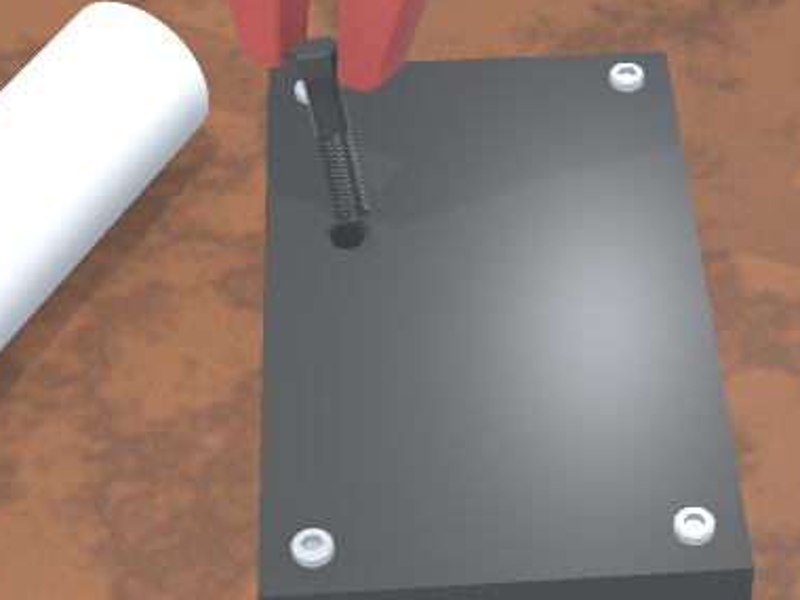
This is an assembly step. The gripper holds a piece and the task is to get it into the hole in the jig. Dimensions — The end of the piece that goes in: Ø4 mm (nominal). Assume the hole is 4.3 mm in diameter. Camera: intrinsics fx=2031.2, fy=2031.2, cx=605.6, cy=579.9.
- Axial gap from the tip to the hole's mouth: 4.6 mm
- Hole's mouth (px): x=347, y=233

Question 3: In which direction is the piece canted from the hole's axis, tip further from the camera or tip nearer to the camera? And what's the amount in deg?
21° nearer

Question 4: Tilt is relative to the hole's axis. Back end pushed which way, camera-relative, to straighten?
Toward the camera.
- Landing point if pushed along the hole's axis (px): x=355, y=246
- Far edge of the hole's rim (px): x=345, y=221
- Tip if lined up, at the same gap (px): x=343, y=203
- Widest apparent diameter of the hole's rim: 37 px
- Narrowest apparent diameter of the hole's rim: 25 px
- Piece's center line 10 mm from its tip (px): x=332, y=130
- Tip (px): x=352, y=215

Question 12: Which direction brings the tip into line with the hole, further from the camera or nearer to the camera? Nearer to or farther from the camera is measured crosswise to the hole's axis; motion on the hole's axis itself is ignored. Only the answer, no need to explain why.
Further

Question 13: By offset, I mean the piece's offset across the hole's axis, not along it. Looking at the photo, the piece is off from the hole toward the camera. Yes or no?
Yes

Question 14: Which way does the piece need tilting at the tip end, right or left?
Left

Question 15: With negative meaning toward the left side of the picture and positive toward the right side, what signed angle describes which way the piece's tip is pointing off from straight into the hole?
+7°
